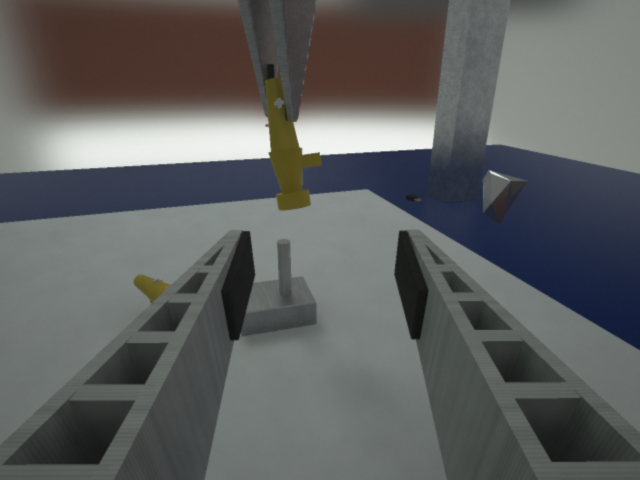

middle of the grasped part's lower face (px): [294, 207]
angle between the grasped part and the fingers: 14°
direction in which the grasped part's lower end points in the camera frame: [0.15, 0.97, 0.20]
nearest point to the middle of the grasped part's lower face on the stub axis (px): [282, 201]
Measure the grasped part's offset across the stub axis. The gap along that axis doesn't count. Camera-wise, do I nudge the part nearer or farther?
farther
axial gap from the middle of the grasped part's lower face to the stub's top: 29.0 mm
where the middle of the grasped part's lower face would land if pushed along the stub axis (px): [295, 248]
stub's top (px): [283, 241]
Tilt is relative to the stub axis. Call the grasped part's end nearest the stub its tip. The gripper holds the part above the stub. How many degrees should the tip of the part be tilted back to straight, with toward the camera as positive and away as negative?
-12°
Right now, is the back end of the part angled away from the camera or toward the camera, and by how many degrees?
Away from the camera, 12 degrees
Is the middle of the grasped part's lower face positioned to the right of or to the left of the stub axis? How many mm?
right, 8.2 mm
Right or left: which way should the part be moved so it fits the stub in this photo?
left
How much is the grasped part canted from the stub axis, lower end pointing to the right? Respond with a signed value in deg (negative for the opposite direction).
8
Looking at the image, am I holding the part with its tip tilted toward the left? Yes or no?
No
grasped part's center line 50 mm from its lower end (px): [281, 127]
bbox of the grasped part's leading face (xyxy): [278, 204, 311, 210]
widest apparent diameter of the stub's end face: 13 px
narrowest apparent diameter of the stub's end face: 5 px
